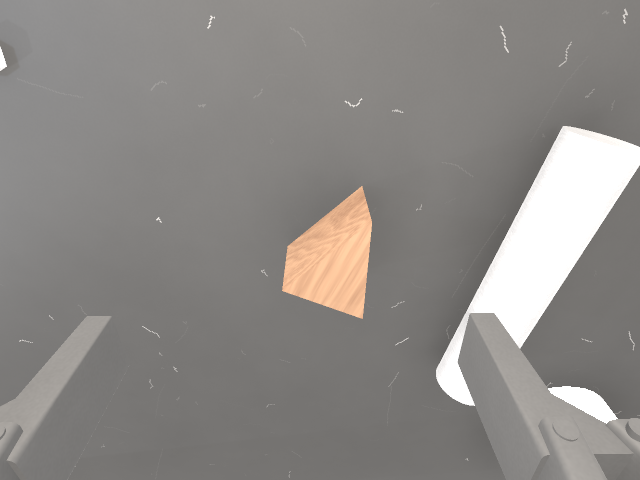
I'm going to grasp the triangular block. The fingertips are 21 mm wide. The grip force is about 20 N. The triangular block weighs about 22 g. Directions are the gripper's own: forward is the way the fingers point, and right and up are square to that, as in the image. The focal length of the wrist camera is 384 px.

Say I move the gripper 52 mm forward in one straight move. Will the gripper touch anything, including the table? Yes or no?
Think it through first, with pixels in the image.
Path of the gripper's tip: (292, 340) to (299, 248)
Height above the table: 91 mm to 39 mm
Nothing is in the way.
Answer: No
